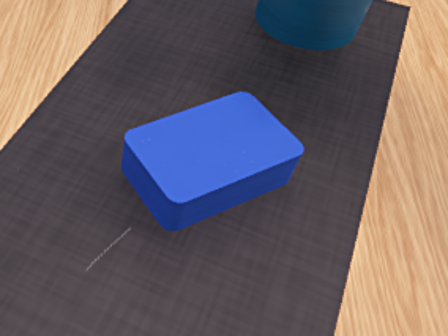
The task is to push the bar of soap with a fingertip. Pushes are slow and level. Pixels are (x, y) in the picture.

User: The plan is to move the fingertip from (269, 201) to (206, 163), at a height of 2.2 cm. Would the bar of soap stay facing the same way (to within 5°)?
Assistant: No
